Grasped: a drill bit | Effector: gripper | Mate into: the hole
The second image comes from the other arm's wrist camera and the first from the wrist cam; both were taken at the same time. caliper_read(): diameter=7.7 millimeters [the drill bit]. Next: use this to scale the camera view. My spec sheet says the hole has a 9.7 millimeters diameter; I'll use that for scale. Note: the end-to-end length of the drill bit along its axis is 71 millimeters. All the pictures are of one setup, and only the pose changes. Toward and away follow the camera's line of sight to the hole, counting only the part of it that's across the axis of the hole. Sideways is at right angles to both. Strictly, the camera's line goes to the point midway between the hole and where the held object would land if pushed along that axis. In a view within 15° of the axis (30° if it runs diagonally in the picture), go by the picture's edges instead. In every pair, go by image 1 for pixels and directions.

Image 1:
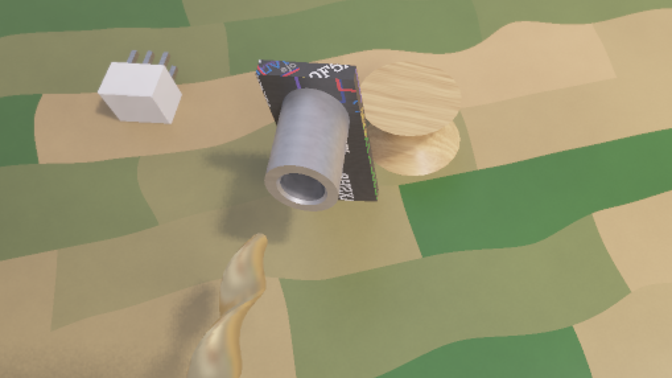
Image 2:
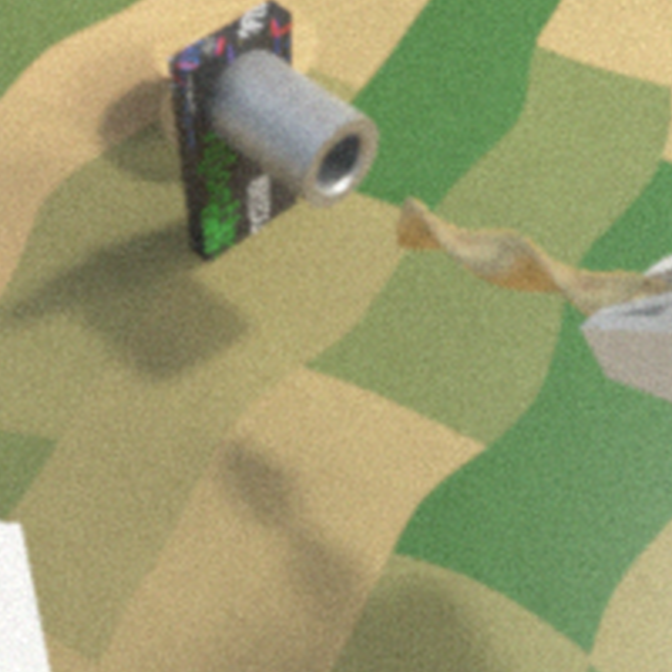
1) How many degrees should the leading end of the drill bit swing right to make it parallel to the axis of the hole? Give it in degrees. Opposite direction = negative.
-3
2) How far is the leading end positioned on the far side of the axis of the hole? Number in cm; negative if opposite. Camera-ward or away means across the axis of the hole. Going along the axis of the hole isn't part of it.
-0.20
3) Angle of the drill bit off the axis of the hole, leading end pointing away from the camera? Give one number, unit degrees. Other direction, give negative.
16

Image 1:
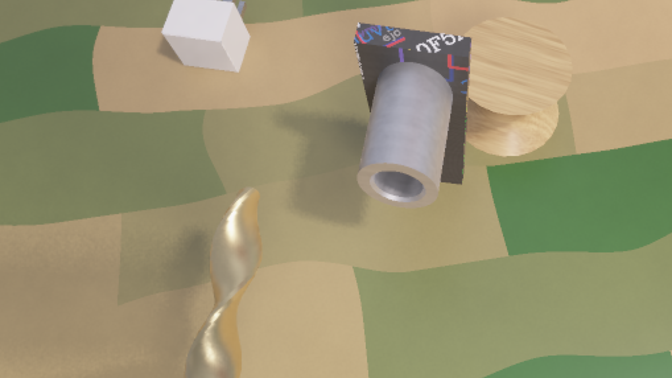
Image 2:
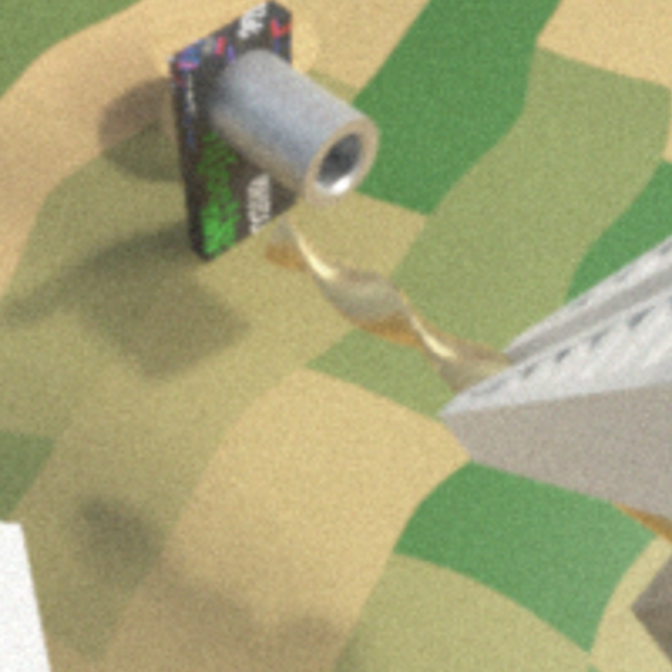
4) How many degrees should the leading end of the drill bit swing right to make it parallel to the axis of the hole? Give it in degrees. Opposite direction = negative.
4
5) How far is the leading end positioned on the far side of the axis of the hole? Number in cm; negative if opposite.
-0.06

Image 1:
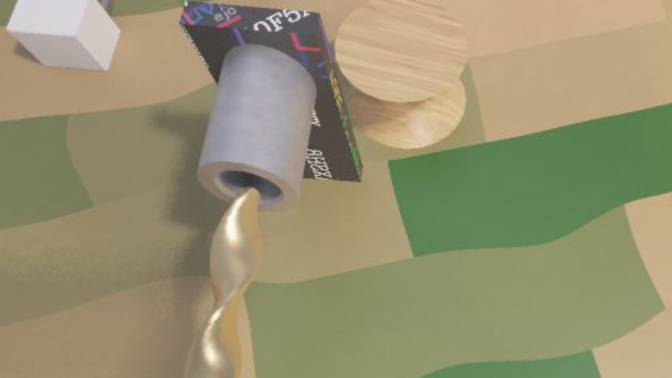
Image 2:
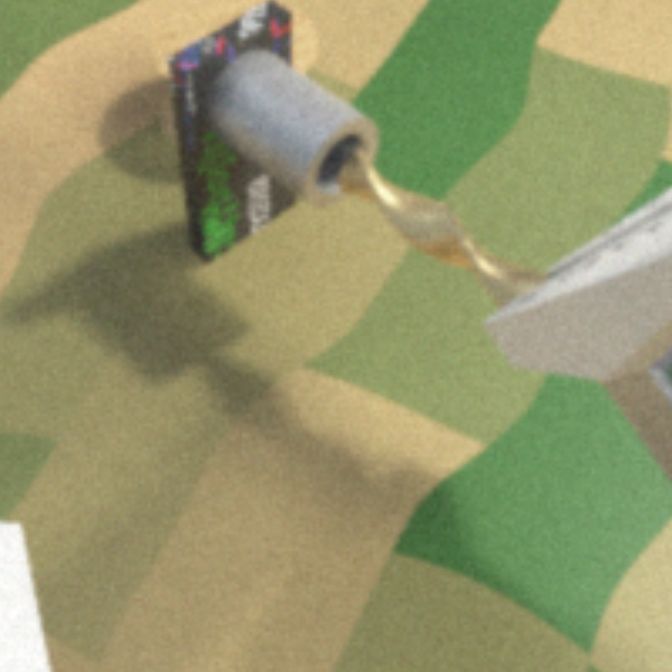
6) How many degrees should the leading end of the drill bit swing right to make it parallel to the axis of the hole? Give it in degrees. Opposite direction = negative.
0
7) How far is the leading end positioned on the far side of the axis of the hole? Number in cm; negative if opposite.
0.00
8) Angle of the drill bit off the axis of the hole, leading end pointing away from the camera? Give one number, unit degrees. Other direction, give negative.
0

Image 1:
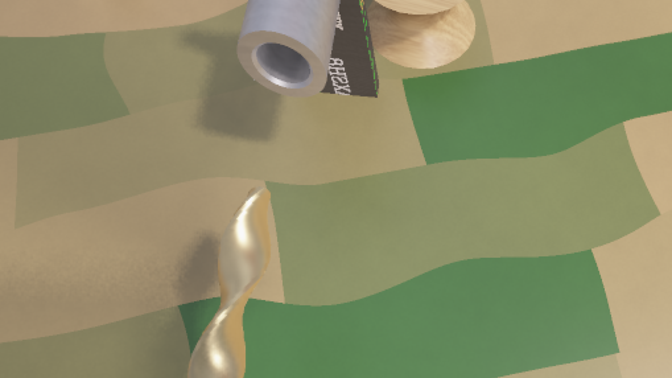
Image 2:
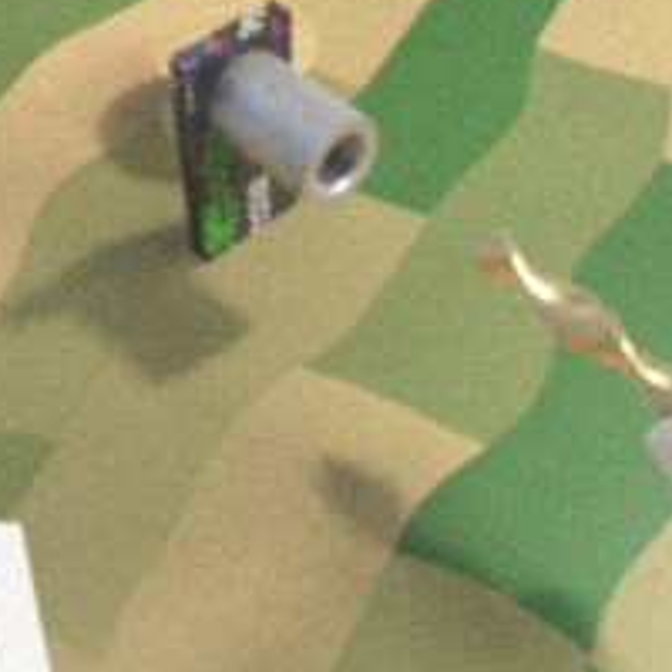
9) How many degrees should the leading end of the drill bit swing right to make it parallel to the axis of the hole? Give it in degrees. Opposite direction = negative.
-2
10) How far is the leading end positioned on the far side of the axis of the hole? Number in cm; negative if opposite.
-0.23
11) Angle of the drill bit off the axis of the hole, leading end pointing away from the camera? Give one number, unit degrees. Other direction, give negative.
-2
